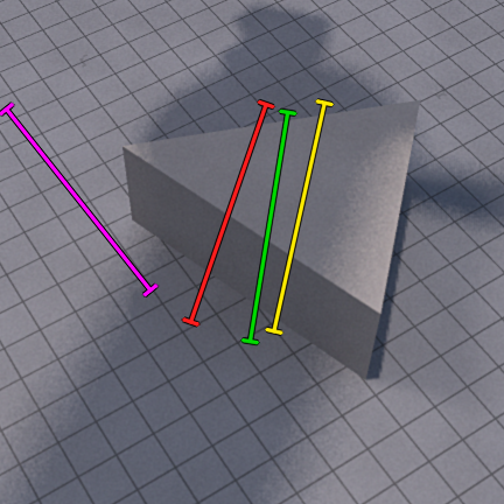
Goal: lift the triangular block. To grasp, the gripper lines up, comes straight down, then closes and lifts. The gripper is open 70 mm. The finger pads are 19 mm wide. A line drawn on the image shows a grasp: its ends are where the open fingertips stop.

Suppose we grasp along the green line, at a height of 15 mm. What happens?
It's held firmly, and lifts cleanly.
